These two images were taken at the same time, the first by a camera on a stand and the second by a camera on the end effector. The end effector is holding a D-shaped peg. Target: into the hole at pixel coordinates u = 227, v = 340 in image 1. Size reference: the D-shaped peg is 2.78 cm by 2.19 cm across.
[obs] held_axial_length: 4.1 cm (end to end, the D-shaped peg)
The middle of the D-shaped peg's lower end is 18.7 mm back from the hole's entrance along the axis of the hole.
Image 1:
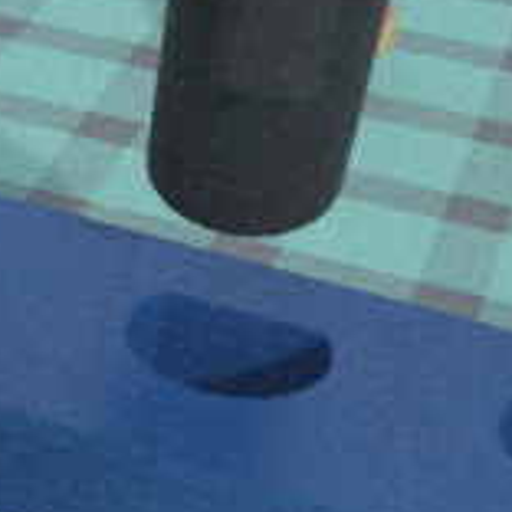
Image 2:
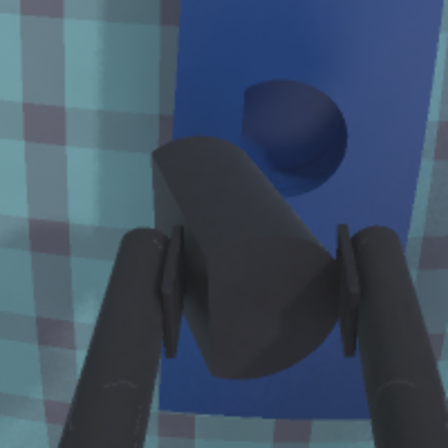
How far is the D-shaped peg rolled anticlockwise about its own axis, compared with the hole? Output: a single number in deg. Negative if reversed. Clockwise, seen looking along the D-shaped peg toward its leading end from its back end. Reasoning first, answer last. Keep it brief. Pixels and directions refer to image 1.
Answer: Across its leading end, its midline runs from (149, 142) to (341, 187)
Matched to the hole, that would run from (151, 136) to (339, 193)
So it's rolled about 5° anticlockwise
Answer: 5

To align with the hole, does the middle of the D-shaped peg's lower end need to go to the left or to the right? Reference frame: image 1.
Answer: right

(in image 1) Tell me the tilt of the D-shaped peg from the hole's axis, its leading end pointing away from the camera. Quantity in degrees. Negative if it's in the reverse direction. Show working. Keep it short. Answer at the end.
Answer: If it were straight, the D-shaped peg would be seen about 63° from end-on
It's seen about 44° from end-on
Its back end leans 63 - 44 = 19° nearer to the camera, so its leading end points further from the camera
Answer: 19

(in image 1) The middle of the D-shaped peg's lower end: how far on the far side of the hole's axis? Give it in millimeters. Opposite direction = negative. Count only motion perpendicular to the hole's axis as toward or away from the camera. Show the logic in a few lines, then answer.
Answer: Image 1: leading end at (244, 164), hole at (227, 340)
Image 2: leading end at (193, 199), hole at (280, 141)
Let g be the gap along the axis, d the offset away from image 1's camera, and s the offset to the right in image 1
s ≈ -2.4 mm
In image 1 it looks 25.2 mm out along the axis: 0.85 g + 0.53 d = 25.2
In image 2 it looks -17.5 mm across the axis (right is positive): -1.0 d - 0.04 s = -17.5
Solving: g = 18.7 mm, d = 17.6 mm
Answer: 17.6
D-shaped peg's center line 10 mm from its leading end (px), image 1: (253, 115)
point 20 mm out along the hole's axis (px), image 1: (252, 217)
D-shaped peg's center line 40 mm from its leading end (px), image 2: (258, 308)
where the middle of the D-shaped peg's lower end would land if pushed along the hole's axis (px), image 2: (200, 157)
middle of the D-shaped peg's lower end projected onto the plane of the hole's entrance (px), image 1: (222, 275)
